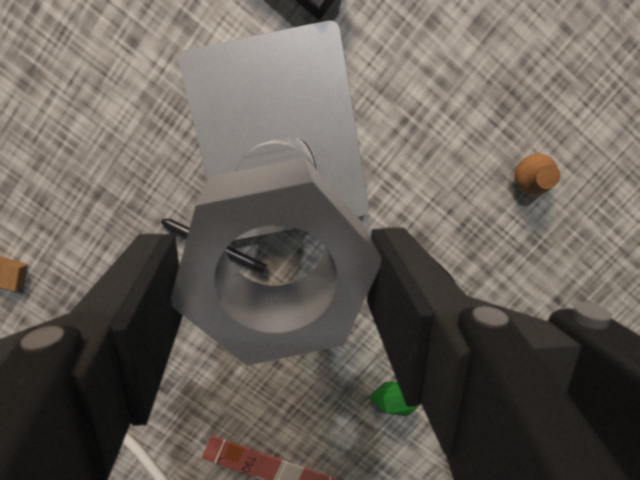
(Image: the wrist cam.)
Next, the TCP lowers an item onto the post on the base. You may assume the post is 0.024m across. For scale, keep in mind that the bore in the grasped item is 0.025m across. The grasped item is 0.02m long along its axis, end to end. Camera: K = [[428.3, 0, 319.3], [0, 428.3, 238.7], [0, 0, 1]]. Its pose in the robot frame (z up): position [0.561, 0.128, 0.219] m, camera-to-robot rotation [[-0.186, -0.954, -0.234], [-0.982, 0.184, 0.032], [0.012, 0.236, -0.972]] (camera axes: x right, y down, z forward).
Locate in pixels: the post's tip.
(276, 184)
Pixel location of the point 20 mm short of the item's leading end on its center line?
(276, 280)
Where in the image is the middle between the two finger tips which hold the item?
(276, 269)
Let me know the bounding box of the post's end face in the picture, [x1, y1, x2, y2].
[236, 143, 316, 223]
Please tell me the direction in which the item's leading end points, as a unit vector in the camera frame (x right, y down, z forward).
[-0.10, -0.40, 0.91]
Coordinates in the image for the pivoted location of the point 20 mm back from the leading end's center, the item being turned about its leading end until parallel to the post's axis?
(267, 265)
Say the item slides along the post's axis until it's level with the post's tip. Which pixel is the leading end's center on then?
(280, 229)
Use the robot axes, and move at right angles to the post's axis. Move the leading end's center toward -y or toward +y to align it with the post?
-y
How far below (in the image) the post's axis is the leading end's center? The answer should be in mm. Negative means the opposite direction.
12.6
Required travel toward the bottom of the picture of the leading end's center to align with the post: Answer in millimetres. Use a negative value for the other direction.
-12.6
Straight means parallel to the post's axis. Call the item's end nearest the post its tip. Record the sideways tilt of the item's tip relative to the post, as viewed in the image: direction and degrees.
Left, 5°
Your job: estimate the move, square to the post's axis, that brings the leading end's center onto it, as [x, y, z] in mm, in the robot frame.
[12.5, -1.6, 0.0]
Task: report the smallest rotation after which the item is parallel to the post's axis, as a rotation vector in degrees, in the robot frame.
[-3, 11, 0]
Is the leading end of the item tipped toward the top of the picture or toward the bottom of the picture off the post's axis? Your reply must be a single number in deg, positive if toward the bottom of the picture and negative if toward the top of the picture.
-10
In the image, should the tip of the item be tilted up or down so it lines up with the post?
down
